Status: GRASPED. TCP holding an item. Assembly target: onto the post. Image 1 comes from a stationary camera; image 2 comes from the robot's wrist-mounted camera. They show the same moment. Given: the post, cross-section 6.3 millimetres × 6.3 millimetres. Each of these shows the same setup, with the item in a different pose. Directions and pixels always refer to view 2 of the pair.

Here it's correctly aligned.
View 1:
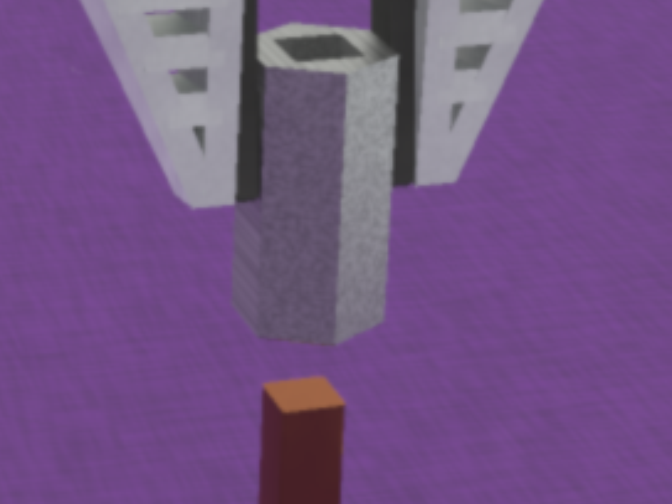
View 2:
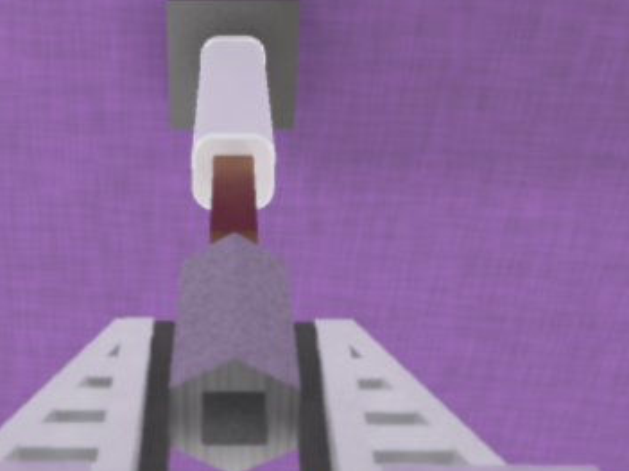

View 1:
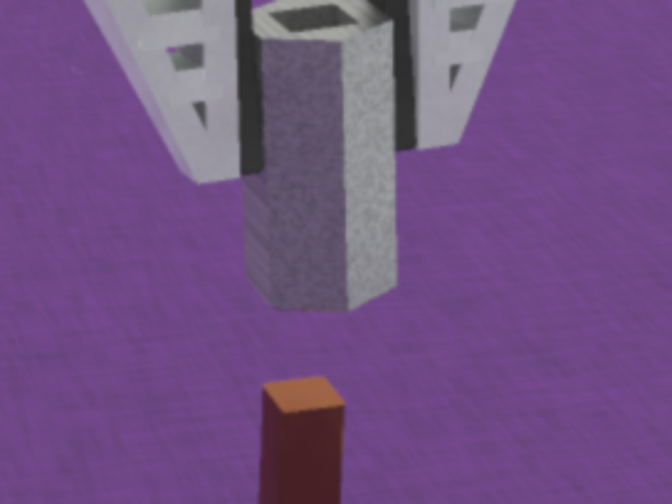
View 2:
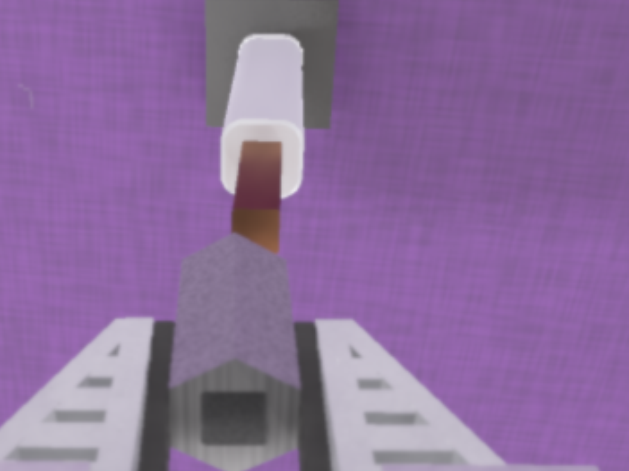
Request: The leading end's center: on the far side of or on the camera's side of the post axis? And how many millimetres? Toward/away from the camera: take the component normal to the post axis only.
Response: 3 mm to the far side
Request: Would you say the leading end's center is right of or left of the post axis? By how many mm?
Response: 2 mm left

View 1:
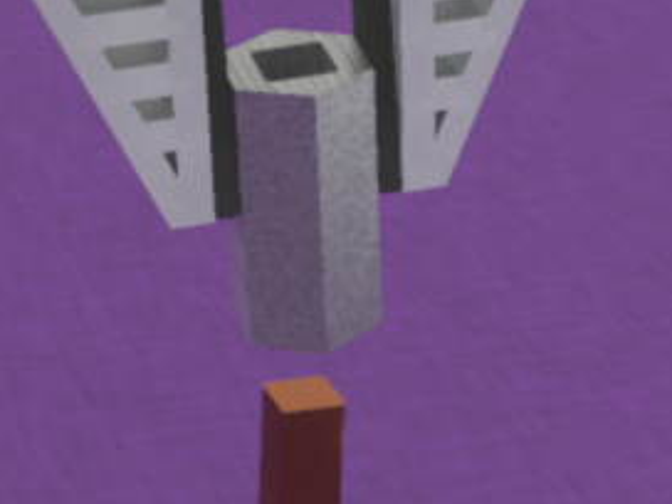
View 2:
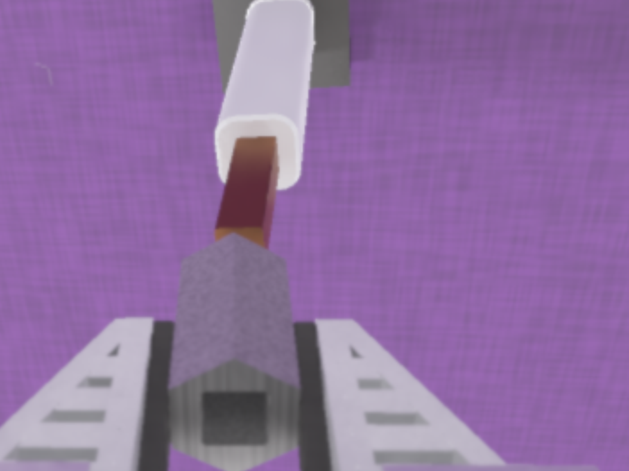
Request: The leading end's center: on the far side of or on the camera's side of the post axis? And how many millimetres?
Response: 0 mm
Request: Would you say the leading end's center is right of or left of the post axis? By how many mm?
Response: 0 mm

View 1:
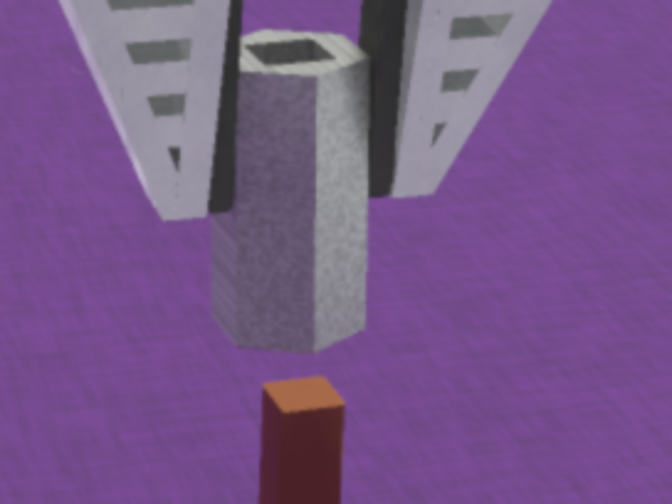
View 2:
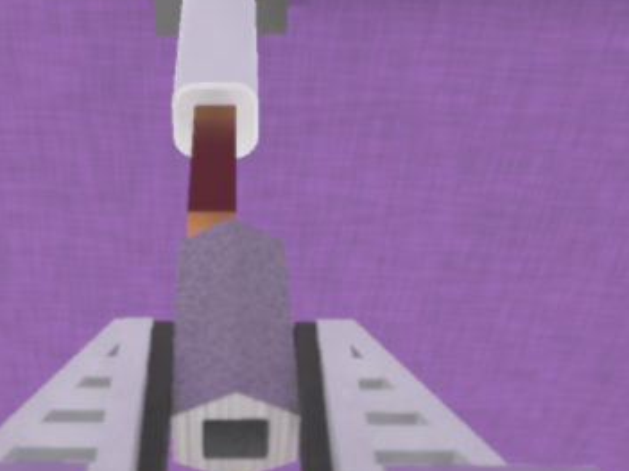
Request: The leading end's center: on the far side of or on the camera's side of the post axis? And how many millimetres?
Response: 2 mm to the camera's side
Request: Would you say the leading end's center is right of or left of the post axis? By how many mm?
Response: 2 mm right

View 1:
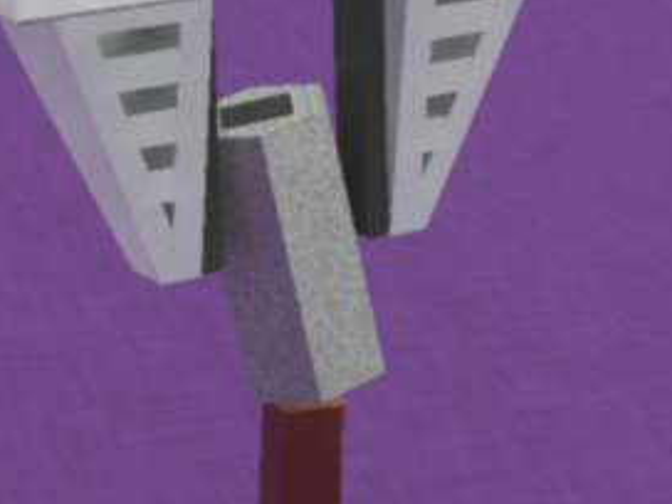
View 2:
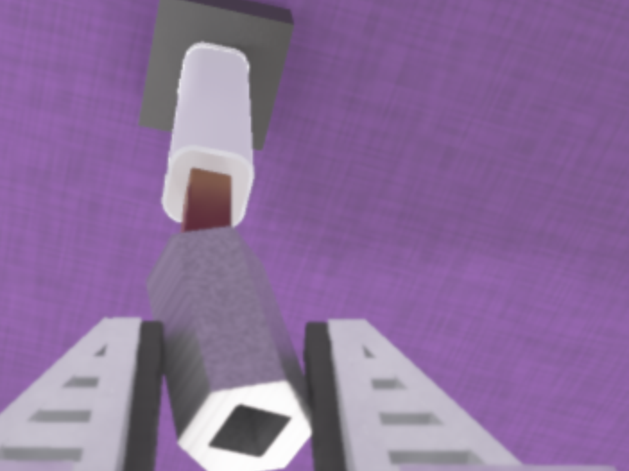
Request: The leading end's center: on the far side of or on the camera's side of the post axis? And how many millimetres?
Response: 3 mm to the camera's side
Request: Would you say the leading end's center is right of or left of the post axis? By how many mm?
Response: 0 mm

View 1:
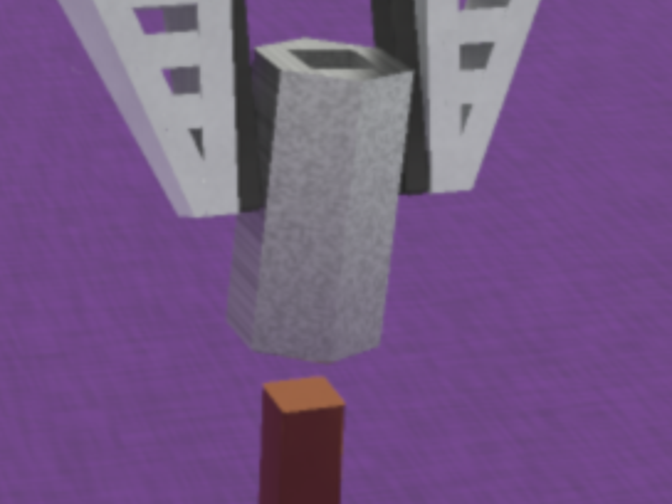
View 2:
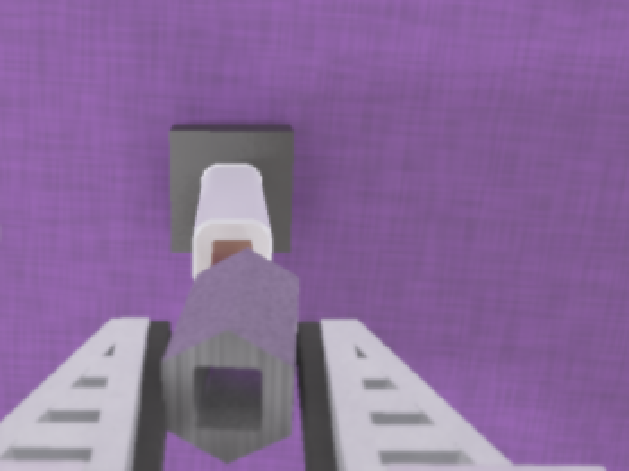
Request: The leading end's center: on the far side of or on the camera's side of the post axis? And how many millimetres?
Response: 3 mm to the camera's side
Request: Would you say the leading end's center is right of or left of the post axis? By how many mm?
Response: 2 mm right
